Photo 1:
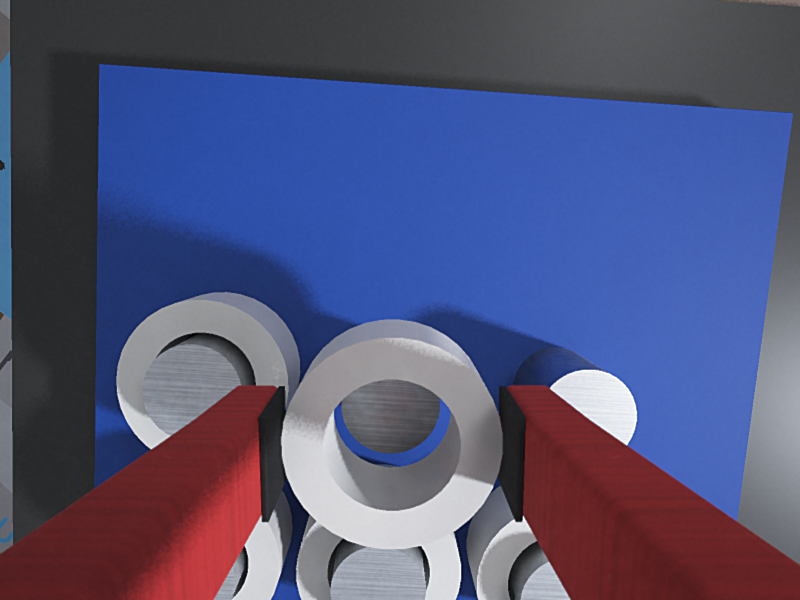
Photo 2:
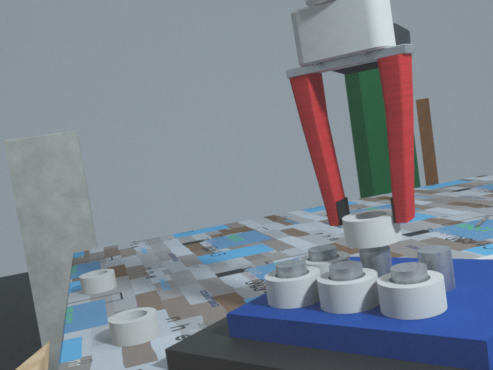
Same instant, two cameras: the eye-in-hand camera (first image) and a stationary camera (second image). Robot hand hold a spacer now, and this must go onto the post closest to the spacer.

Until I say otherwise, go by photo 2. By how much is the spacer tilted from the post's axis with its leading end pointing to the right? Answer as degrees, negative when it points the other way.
+1

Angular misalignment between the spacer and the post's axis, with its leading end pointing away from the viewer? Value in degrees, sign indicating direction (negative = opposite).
+1

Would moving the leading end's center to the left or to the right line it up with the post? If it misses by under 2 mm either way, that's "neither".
neither

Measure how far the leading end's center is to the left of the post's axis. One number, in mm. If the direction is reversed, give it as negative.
-0.3
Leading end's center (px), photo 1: (392, 411)
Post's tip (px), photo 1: (390, 405)
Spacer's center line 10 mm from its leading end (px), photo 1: (392, 428)
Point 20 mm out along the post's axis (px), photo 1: (391, 436)
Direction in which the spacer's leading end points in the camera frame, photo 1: [0.00, -0.14, 0.99]
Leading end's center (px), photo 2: (373, 241)
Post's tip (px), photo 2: (374, 248)
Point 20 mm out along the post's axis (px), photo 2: (370, 220)
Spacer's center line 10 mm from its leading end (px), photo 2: (371, 227)
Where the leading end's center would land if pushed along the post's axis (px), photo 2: (374, 248)
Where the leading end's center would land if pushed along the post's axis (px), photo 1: (391, 404)

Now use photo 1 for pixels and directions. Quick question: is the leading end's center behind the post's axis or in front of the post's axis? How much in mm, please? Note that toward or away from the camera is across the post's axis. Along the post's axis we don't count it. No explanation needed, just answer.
0.3 mm in front
